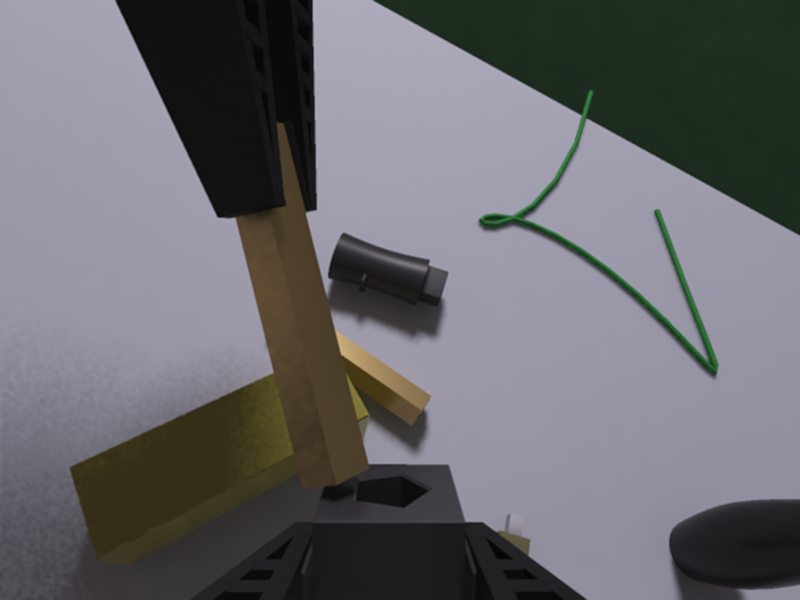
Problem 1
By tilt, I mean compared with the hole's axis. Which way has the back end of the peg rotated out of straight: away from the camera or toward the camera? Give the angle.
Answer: Away from the camera, 7°
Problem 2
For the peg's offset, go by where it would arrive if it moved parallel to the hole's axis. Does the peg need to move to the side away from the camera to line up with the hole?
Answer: No
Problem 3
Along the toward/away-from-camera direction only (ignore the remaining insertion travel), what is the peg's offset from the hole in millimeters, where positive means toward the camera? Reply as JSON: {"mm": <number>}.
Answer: {"mm": -0.9}
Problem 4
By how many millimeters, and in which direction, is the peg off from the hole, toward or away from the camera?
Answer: 0.9 mm away from the camera
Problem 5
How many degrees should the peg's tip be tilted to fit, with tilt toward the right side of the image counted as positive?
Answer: -14°
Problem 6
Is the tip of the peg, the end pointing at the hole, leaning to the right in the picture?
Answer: Yes
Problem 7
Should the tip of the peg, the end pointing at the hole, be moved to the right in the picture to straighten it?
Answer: No
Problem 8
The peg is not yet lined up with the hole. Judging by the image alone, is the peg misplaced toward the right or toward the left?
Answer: Toward the left
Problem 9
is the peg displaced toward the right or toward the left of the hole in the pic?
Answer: toward the left
